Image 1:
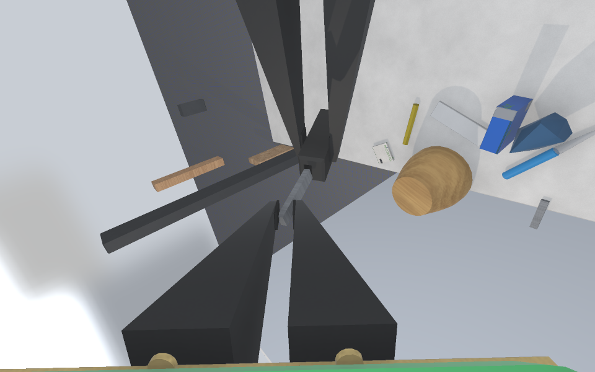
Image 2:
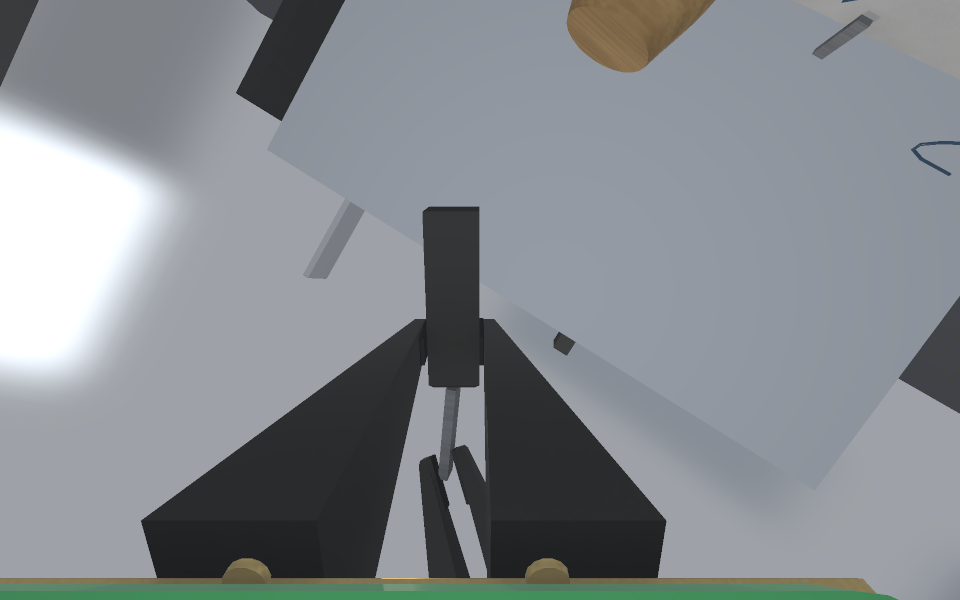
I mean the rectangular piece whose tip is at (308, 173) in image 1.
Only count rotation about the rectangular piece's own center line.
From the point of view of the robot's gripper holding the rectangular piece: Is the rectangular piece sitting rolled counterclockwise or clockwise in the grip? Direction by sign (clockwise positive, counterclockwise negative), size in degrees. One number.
-17
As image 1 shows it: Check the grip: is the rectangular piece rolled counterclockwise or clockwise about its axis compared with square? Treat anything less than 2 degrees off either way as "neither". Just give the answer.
Counterclockwise
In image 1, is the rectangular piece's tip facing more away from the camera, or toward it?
Away
